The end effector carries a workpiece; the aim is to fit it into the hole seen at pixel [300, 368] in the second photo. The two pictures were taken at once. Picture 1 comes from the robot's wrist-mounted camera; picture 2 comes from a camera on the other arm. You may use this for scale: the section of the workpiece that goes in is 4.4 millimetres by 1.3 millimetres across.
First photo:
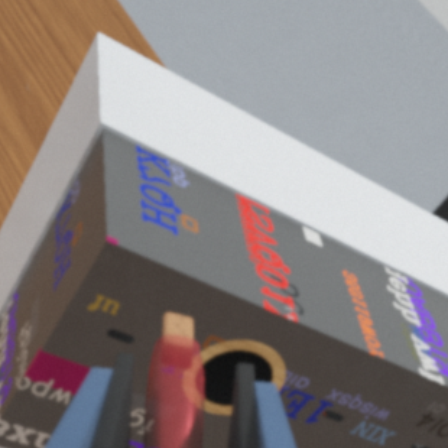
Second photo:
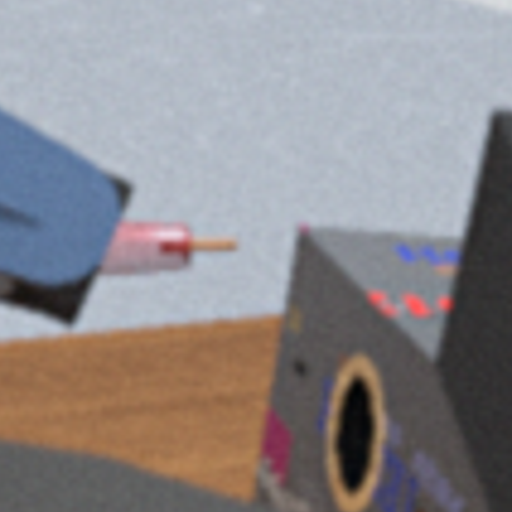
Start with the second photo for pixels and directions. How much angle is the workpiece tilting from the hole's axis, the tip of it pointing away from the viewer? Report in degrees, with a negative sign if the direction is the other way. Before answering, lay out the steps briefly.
If it were straight, the workpiece would be seen about 74° from end-on
It's seen about 79° from end-on
Its rear end leans 79 - 74 = 5° away from the viewer, so its tip points toward the viewer
=> -5
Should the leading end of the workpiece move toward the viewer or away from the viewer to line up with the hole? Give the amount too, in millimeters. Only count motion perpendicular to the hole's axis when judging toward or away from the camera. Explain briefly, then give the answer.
The second photo: tip at [234, 244], hole at [300, 368]
The first photo: tip at [178, 317], hole at [120, 336]
Let g be the gap along the axis, d the offset away from the second photo's camera, and s the offset downward in the second photo
s ≈ -14.6 mm
In the second photo it looks 8.9 mm out along the axis: 0.95 g + 0.31 d + 0.01 s = 8.9
In the first photo it looks 8.5 mm across the axis (right is positive): -0.98 d - 0.21 s = 8.5
Solving: g = 11.3 mm, d = -5.5 mm
=> 5.5 mm away
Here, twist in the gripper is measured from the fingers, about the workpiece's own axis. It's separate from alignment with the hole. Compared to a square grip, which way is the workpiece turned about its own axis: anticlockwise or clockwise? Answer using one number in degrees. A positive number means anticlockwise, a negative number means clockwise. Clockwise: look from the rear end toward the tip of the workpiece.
-13
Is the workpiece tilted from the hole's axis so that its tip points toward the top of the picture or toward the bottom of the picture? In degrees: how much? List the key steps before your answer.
Tip at [234, 244]
10 mm back along its center line: [153, 247]
If it were straight, that would be at [154, 238]
The difference has a component of 8.8 px toward the bottom of the picture
At about 8.21 px/mm, that's 8.8 / 8.21 = 1.1 mm
Its rear end leans asin(1.1 / 10) = 6° that way, so its tip points toward the top of the picture
=> 6° up
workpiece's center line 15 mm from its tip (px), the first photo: [175, 398]
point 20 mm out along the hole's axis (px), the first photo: [125, 426]
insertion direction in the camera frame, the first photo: [-0.10, -0.74, 0.66]
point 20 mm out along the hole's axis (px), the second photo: [145, 357]
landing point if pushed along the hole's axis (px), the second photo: [323, 252]
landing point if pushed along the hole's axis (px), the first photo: [172, 270]
